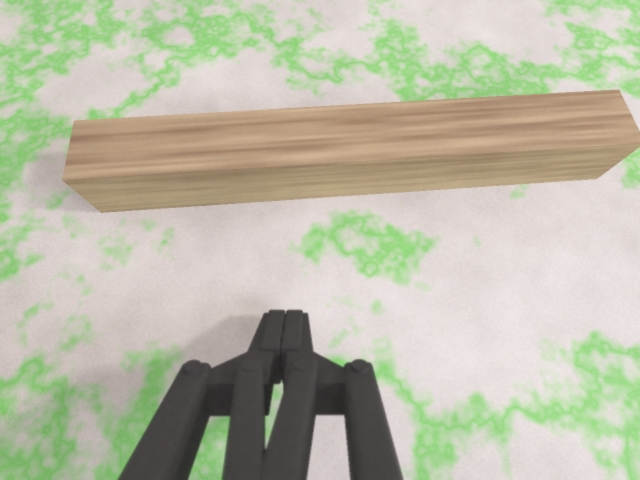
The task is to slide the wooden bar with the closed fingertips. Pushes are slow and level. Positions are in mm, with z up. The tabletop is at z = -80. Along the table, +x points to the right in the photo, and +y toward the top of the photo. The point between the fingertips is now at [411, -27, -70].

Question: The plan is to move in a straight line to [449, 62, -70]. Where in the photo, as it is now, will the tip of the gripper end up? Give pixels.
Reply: [379, 121]

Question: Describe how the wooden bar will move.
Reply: It slides along with almost no turn.

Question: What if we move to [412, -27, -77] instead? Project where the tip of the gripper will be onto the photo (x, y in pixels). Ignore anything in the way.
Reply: [291, 328]
